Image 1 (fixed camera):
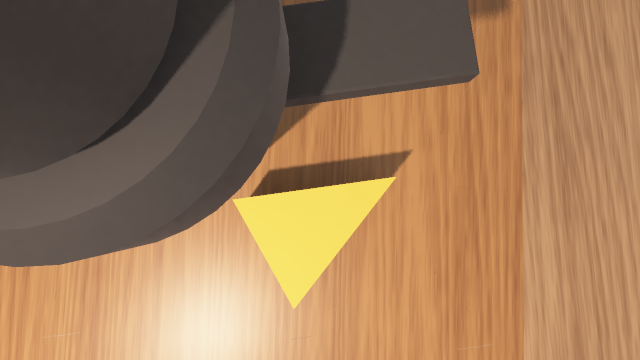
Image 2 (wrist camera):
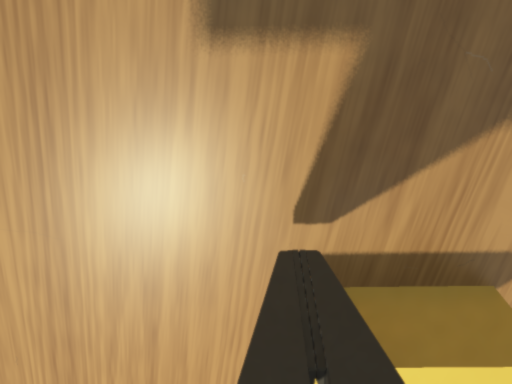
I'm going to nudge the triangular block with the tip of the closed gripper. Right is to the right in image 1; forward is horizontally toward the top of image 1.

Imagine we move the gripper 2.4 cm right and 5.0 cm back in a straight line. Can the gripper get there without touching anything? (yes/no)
no
